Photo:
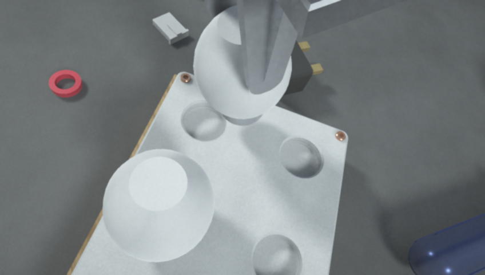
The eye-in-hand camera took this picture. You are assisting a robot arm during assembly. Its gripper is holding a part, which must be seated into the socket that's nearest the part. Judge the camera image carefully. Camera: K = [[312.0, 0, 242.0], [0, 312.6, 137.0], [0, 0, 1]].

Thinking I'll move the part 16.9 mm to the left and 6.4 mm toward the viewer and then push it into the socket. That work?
Not yet. Swing the part's top 10.3 deg to the right and 7.1 deg away from the viewer, pivoting on its tip. Then make that move, and slide it straight in.

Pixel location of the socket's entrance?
(205, 120)

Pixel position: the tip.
(242, 106)

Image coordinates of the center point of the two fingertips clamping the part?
(242, 49)

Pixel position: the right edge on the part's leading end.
(263, 110)

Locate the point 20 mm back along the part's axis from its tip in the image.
(242, 85)

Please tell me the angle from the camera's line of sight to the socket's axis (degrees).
30.5

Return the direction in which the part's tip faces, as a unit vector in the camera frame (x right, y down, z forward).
[0.00, 0.39, 0.92]

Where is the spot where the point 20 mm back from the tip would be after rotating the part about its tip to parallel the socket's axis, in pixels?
(251, 83)

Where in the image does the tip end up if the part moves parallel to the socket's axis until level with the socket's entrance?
(237, 119)
